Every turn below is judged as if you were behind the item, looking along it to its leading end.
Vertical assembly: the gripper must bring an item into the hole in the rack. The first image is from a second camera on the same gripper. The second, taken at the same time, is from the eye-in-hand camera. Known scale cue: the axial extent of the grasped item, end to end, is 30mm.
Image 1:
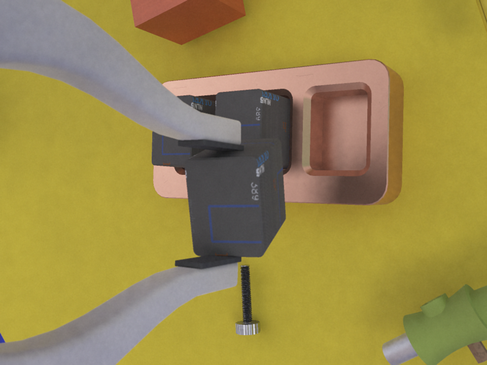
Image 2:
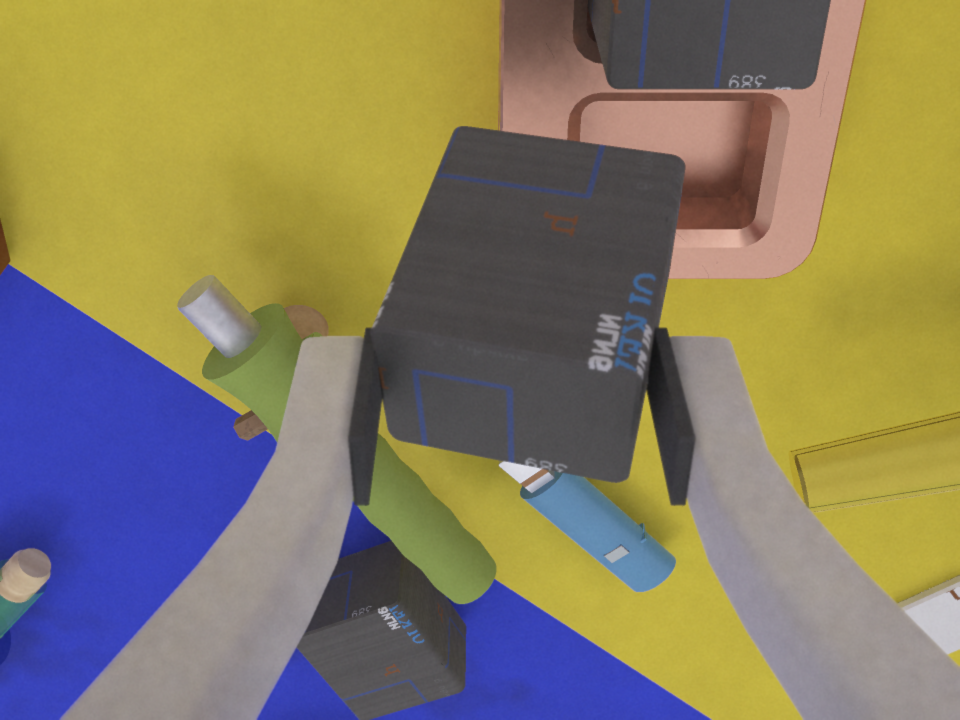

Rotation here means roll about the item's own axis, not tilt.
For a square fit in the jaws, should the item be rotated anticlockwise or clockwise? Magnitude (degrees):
clockwise, 2°
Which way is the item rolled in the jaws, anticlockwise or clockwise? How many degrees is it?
anticlockwise, 2°
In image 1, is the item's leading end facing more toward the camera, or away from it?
away
